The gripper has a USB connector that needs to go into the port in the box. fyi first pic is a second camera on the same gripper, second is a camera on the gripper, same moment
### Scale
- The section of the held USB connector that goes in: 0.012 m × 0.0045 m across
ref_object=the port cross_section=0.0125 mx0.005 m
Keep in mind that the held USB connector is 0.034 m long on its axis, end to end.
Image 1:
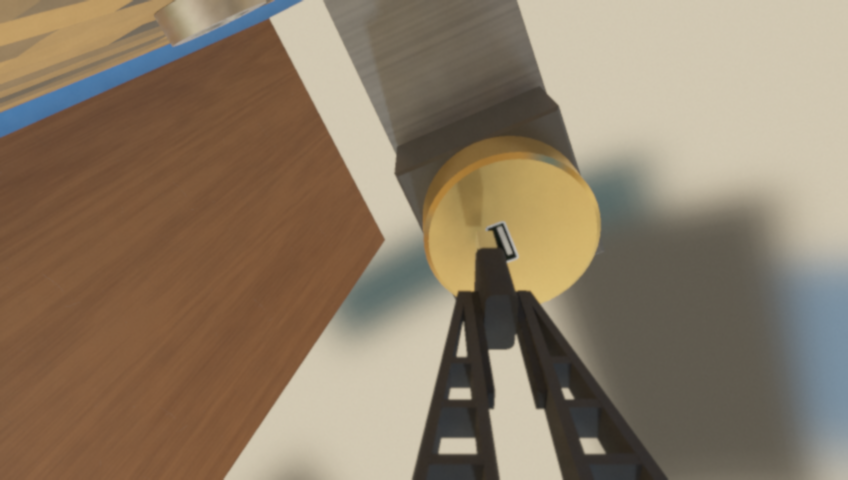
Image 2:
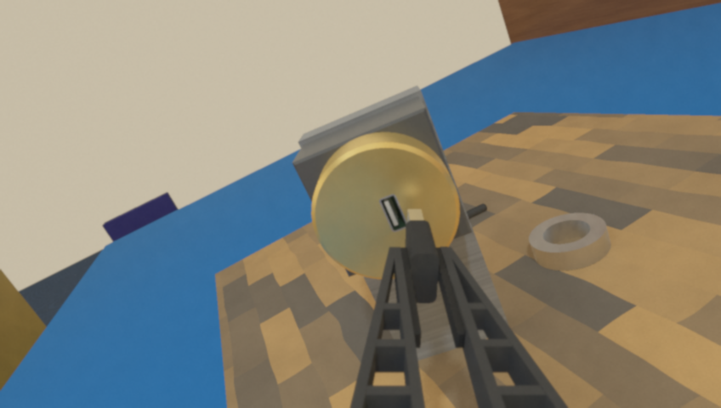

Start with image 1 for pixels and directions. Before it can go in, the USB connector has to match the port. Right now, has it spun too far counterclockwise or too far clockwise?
clockwise
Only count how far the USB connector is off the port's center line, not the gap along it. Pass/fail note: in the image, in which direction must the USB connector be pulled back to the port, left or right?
Right
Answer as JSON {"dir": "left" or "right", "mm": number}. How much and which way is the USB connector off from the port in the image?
{"dir": "left", "mm": 6}
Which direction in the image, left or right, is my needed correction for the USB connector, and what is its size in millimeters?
Right, 6 mm
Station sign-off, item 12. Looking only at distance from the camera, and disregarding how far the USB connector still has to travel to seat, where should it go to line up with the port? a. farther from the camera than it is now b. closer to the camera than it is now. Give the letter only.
a
